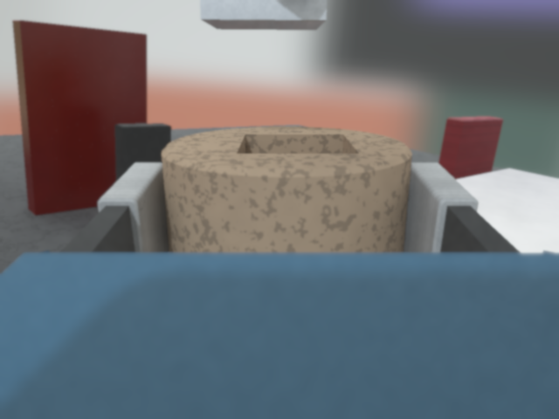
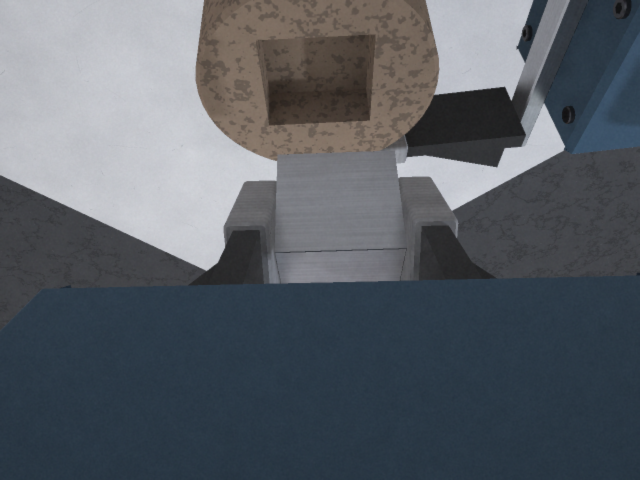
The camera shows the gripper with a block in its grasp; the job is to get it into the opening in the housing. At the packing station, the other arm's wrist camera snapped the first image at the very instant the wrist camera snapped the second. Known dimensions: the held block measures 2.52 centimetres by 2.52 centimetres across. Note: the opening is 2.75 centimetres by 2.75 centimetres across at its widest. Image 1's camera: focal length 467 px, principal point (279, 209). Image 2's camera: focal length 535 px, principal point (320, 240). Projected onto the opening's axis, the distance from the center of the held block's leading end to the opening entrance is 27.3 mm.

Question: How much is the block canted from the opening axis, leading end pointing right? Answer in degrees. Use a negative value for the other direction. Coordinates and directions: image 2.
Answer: 1.0
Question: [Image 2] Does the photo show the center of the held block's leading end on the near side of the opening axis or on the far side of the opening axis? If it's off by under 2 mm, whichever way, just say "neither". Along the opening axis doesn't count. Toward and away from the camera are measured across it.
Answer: far side
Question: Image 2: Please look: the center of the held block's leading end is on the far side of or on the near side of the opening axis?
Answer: far side
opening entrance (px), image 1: (295, 143)
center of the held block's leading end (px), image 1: (265, 25)
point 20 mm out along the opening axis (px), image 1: (296, 59)
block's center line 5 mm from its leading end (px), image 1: (265, 1)
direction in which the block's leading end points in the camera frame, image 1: [-0.01, 0.96, 0.29]
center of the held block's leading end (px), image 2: (336, 188)
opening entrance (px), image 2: (317, 83)
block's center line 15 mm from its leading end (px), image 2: (338, 242)
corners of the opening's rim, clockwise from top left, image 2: (255, 40), (375, 34), (369, 120), (269, 125)
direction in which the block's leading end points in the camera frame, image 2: [-0.02, -0.84, 0.53]
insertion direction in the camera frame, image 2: [-0.04, -0.85, 0.53]
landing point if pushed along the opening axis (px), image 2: (330, 105)
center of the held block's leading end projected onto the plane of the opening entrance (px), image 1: (266, 145)
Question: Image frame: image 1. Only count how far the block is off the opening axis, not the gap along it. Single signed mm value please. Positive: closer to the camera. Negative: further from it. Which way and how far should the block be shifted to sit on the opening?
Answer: -3.2
